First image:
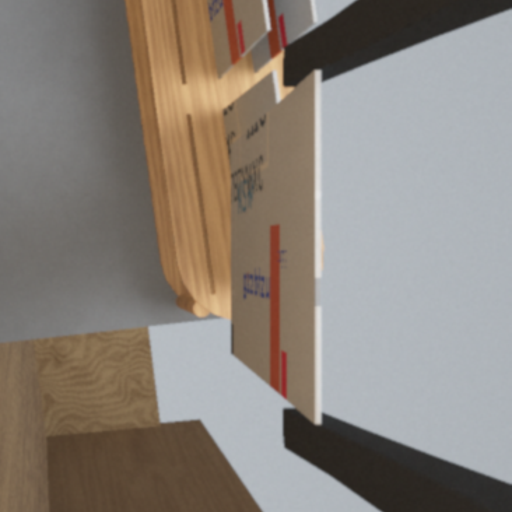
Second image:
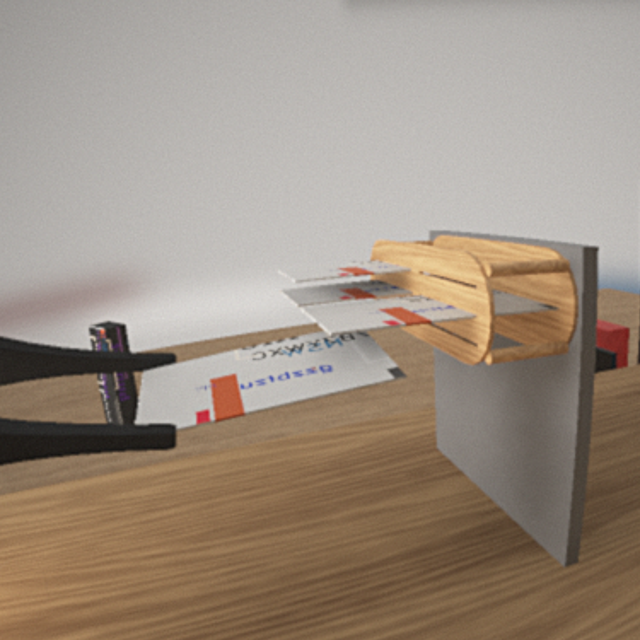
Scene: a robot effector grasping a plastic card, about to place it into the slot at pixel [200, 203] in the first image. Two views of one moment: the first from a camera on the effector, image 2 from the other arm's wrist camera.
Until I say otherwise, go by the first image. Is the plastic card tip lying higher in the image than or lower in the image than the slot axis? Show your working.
Leading end at (232, 249), slot at (200, 203)
Gap along the axis ≈ 31.3 mm
Pushed straight in, it lands at (208, 249)
Its miss has a component of 45.3 px toward the bottom of the picture
Scale that way ≈ 3.35 px/mm
Offset = 45.3 / 3.35 = 13.5 mm
Final answer: Lower
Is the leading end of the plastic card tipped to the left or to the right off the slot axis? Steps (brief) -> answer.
Leading end at (232, 249)
50 mm back along its center line: (271, 248)
If it were straight, that would be at (292, 249)
The difference has a component of 21.3 px to the left
At about 5.41 px/mm, that's 21.3 / 5.41 = 3.9 mm
Its back end leans asin(3.9 / 50) = 4° that way, so its leading end points to the right
Final answer: Right
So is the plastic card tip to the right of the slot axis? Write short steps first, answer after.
Leading end at (232, 249), slot at (200, 203)
Gap along the axis ≈ 31.3 mm
Pushed straight in, it lands at (208, 249)
Its miss has a component of 7.1 px to the right
Scale that way ≈ 3.5 px/mm
Offset = 7.1 / 3.5 = 2.0 mm
Final answer: Yes
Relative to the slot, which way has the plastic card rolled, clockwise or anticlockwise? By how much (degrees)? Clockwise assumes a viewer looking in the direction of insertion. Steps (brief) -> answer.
Across its leading end, its midline runs from (232, 150) to (232, 348)
Matched to the slot, that would run from (218, 151) to (246, 347)
So it's rolled about 7° clockwise
Final answer: 7° clockwise
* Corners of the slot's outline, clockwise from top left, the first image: (186, 117), (191, 116), (215, 290), (210, 291)
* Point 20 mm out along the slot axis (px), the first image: (215, 199)
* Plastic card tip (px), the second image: (380, 347)
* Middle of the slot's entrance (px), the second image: (446, 331)
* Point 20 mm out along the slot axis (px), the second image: (398, 337)
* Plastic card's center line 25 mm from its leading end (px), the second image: (311, 362)
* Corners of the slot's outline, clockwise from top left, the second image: (421, 318), (476, 343), (476, 347), (421, 321)
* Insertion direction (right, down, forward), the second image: [0.94, -0.16, 0.31]
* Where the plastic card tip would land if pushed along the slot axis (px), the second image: (461, 337)
